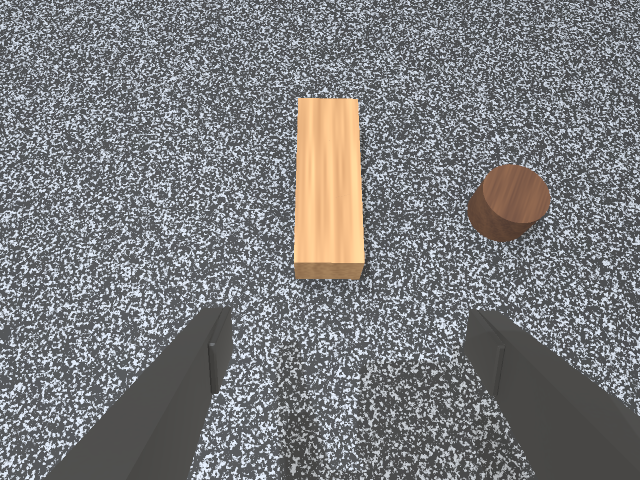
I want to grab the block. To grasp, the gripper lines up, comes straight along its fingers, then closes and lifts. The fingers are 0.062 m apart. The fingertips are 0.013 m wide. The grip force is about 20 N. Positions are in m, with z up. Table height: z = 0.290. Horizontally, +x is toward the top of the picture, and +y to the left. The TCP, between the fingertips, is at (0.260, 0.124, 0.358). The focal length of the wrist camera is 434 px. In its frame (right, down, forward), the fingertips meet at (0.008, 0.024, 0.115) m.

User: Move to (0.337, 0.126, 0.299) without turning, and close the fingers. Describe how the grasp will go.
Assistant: It's held firmly, and lifts cleanly.

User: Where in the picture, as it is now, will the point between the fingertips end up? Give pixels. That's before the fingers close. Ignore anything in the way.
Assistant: (330, 186)

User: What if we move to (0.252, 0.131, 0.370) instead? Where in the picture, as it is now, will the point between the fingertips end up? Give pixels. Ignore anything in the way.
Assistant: (325, 351)

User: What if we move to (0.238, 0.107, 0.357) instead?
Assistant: (419, 417)

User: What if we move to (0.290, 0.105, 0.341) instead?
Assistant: (402, 247)

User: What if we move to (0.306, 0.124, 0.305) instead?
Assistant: (336, 243)

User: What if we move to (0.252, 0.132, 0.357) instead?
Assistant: (320, 359)

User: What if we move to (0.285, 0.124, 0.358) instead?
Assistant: (347, 239)

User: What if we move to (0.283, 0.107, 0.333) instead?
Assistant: (392, 275)
